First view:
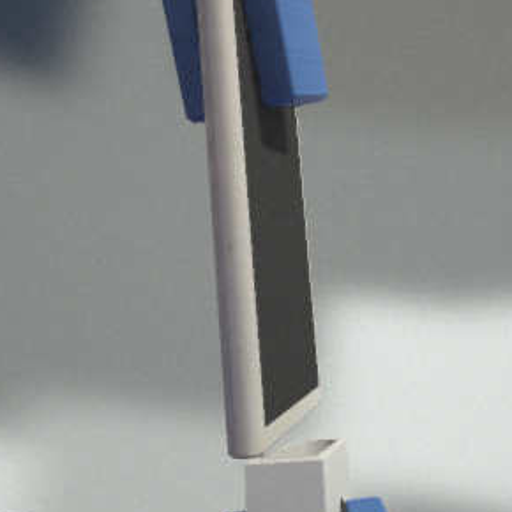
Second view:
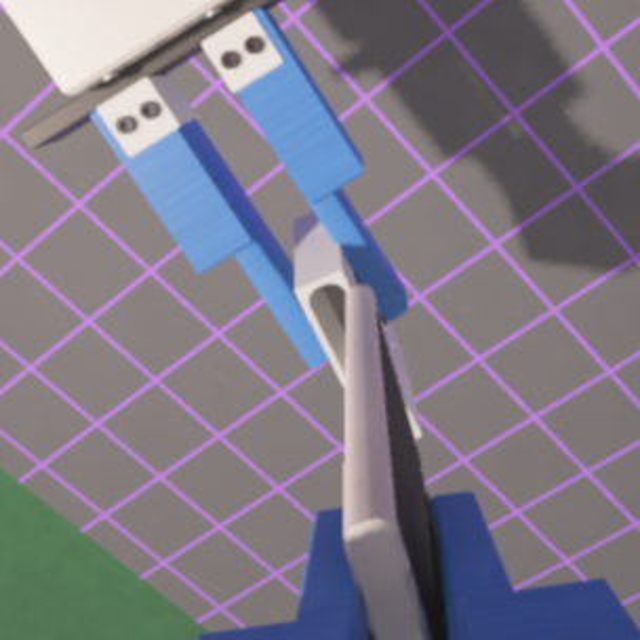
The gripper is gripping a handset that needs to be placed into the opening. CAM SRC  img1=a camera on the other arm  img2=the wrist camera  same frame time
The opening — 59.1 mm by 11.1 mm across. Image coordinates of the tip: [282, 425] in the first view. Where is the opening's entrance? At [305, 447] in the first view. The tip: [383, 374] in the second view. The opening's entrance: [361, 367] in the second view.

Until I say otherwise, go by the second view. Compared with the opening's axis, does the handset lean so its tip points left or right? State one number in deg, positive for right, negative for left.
+2

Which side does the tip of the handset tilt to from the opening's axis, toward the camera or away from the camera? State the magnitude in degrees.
Away, 10 degrees

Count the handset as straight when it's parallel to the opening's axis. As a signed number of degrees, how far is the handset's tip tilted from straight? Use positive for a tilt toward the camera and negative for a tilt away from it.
-10°

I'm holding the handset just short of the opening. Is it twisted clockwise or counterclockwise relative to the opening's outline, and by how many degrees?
Clockwise, 8 degrees.

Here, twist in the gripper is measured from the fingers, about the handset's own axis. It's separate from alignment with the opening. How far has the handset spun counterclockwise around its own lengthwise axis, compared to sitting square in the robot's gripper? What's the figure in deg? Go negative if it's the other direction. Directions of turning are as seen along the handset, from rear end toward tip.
+10
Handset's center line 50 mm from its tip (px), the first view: [266, 217]
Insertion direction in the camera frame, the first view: [0.07, 0.95, -0.29]
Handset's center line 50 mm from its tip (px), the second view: [393, 474]
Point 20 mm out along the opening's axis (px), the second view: [368, 410]
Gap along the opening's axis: 5.1 mm
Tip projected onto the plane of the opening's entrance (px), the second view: [381, 364]
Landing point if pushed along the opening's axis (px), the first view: [283, 448]

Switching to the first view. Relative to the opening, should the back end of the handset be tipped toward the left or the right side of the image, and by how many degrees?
Toward the right side, 2 degrees
